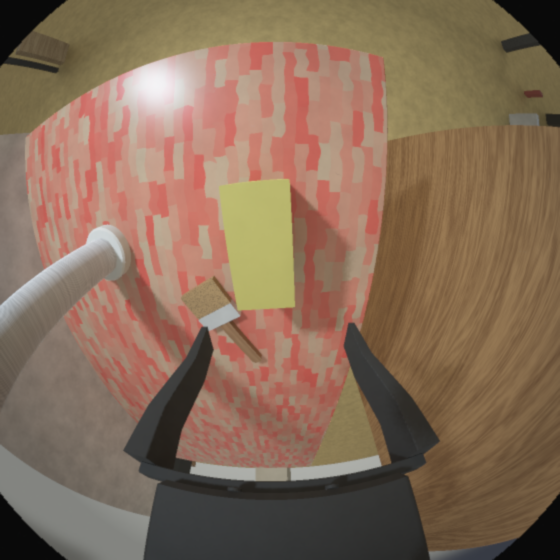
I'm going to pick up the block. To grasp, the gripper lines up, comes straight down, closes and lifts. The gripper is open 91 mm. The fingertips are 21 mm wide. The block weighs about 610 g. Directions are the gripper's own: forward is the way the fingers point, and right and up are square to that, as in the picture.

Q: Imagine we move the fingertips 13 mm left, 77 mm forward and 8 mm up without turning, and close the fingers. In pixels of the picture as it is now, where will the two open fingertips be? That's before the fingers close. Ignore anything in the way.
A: (215, 278) and (311, 275)

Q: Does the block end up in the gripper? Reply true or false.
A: false

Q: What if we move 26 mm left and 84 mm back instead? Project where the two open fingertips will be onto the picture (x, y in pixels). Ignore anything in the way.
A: (130, 446) and (331, 465)

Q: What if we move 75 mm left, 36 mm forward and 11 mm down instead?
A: (147, 318) and (241, 320)
